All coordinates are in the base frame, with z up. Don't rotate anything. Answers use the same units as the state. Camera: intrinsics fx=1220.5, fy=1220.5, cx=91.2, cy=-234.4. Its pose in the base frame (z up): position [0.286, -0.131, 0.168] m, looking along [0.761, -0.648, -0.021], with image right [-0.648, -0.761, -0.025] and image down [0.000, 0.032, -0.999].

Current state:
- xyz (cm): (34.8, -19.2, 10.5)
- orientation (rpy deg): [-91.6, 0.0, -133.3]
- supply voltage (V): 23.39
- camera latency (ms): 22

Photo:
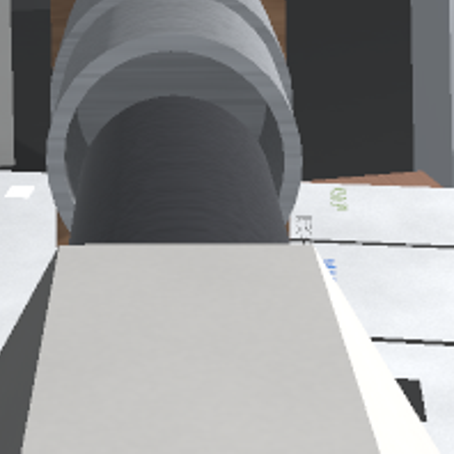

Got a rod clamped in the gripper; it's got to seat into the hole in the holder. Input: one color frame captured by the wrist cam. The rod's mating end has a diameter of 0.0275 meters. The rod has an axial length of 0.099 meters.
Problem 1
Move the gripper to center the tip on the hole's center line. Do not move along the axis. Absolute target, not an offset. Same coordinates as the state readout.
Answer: (34.8, -19.2, 10.7)
